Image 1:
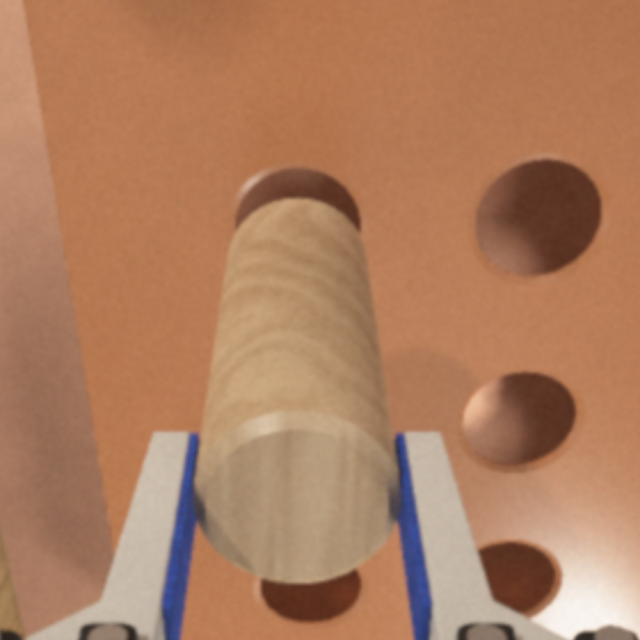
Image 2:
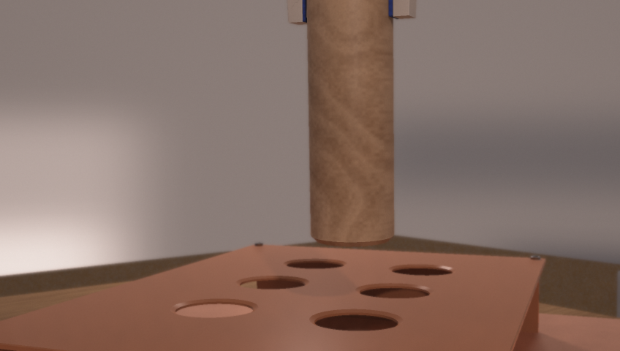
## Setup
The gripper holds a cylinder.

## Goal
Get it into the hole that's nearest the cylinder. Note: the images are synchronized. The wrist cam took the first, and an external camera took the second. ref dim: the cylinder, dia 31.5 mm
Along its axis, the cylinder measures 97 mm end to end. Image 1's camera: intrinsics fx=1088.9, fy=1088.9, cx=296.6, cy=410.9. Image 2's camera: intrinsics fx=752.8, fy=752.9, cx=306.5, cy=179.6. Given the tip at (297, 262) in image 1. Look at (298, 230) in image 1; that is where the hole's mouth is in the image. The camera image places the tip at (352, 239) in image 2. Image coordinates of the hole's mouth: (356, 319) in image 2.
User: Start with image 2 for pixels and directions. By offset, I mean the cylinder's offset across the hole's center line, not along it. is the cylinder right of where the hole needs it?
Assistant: no
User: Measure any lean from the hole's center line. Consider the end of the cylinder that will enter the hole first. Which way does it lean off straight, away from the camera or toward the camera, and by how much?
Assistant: Away from the camera, 3.4°
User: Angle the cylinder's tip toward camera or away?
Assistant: toward
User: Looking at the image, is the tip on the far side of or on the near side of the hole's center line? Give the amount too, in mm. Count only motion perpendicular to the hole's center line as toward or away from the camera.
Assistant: Near side, 5.9 mm
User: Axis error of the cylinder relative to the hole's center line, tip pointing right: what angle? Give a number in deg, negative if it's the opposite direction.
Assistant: 0.7
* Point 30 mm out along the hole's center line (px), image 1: (299, 283)
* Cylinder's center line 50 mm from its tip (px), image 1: (297, 363)
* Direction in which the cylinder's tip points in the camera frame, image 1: [0.00, -0.50, 0.87]
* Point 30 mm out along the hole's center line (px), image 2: (356, 242)
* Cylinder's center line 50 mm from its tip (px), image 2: (350, 106)
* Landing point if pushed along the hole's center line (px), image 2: (352, 322)
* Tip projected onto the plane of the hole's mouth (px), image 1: (296, 207)
